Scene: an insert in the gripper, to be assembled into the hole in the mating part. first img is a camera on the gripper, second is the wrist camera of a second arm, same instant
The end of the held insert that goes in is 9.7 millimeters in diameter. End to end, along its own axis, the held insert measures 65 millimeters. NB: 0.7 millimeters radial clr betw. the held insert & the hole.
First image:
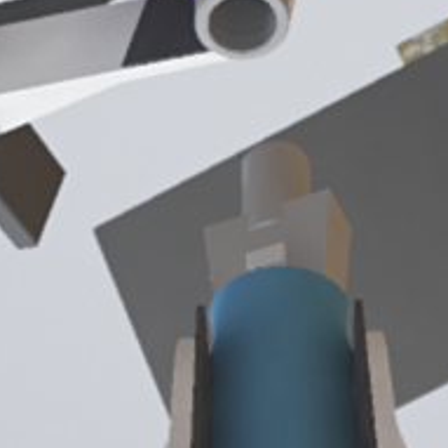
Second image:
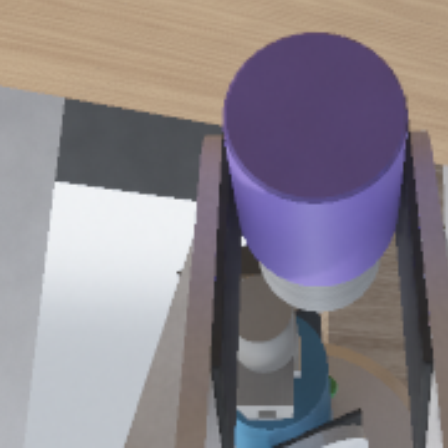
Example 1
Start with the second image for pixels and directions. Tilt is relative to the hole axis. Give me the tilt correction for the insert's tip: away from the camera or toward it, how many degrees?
Toward the camera, 2°
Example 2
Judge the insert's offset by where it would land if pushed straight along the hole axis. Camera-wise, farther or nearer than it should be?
Farther
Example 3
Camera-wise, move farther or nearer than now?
Nearer
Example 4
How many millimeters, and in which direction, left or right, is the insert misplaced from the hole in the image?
8.6 mm, left
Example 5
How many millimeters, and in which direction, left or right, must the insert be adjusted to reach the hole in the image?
8.6 mm, right
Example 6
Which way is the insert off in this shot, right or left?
It's off to the left.
